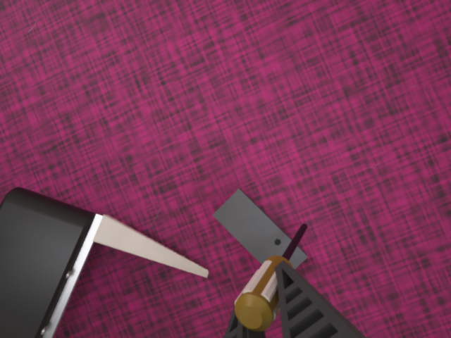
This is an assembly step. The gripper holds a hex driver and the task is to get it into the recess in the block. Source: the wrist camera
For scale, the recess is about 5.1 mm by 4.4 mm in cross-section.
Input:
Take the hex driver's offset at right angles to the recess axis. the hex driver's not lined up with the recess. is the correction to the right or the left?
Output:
to the left
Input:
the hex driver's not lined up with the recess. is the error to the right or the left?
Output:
to the right
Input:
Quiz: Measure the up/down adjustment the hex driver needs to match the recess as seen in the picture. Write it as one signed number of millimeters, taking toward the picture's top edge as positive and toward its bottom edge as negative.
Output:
-15.6 mm
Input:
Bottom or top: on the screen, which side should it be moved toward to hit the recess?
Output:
bottom
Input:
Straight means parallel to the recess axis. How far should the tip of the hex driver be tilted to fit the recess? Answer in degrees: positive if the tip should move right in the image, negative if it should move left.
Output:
-18°
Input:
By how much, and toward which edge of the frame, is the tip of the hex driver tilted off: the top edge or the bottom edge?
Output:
10° toward the top edge
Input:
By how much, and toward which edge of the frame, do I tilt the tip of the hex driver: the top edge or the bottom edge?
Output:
10° toward the bottom edge
